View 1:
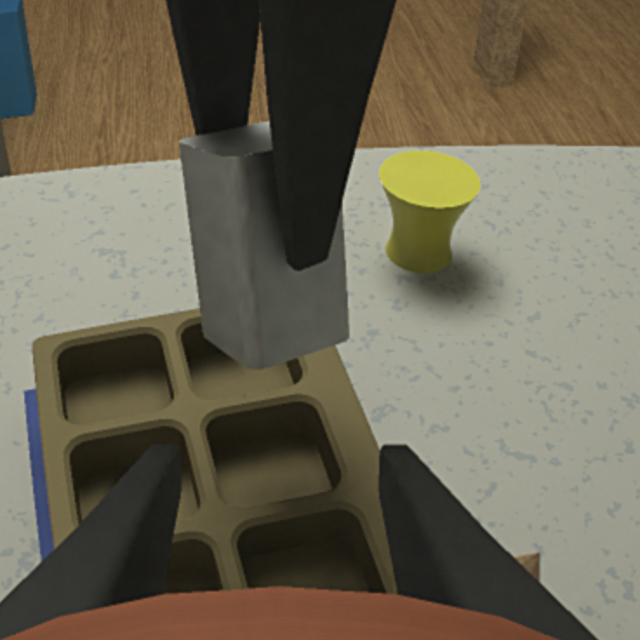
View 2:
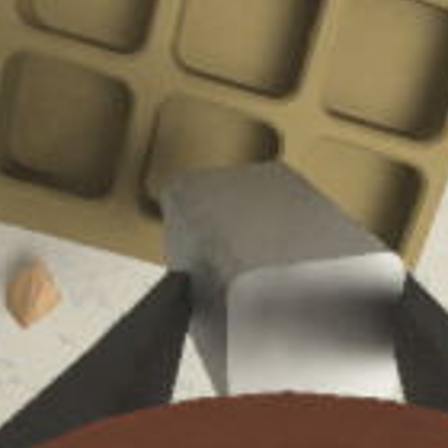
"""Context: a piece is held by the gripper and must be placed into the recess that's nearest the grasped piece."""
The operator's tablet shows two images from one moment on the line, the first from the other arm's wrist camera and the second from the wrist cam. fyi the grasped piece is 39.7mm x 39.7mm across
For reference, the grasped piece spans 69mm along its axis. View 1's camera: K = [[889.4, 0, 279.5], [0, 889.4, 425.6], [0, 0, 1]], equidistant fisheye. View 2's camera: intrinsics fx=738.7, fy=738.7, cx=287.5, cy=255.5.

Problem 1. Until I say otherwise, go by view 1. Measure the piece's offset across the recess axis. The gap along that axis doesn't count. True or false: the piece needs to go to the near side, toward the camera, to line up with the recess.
True
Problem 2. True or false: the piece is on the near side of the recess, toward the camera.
False
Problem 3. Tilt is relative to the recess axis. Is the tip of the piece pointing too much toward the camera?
Yes
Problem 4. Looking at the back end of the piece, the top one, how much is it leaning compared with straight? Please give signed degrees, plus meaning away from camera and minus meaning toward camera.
+19.4°
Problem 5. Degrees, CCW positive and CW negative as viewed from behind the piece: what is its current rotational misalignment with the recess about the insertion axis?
16.3°
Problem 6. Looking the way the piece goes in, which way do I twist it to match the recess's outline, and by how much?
Clockwise, 16.3°
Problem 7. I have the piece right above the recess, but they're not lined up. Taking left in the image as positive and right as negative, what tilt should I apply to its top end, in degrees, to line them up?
-5.7°
